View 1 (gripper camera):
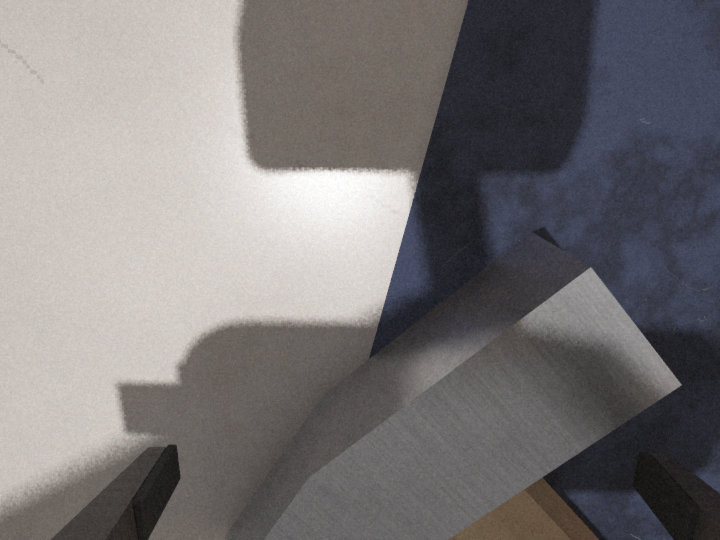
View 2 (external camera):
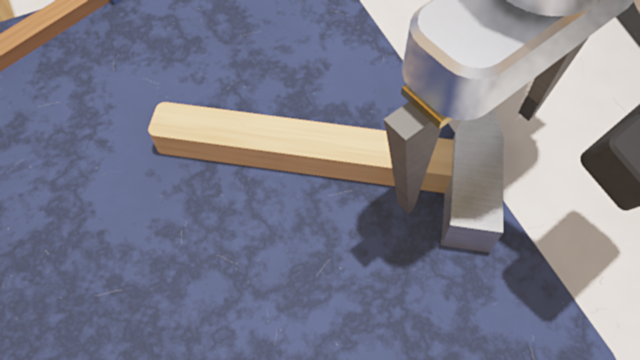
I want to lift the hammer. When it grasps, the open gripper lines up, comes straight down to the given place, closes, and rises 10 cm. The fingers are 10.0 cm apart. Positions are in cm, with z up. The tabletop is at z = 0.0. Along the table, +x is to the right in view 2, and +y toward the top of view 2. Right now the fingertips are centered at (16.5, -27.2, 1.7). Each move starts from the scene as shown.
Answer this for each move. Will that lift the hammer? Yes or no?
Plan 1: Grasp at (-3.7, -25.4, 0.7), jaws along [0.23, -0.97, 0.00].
No
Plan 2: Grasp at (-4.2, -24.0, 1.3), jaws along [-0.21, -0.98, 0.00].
No
